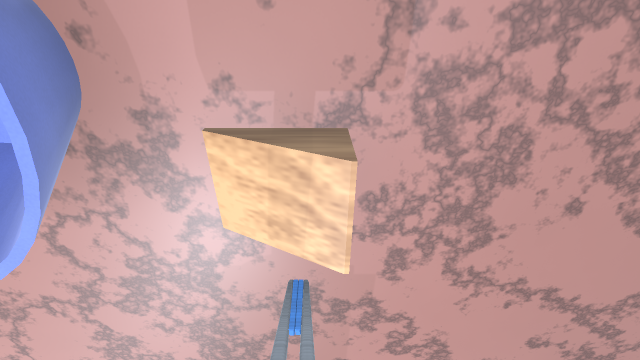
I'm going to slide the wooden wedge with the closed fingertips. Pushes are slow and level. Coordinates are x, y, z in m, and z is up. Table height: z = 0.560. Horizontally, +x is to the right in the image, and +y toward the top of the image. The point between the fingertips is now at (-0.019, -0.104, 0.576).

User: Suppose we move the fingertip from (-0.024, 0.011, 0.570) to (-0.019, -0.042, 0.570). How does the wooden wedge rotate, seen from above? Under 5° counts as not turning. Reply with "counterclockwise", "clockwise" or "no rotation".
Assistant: no rotation
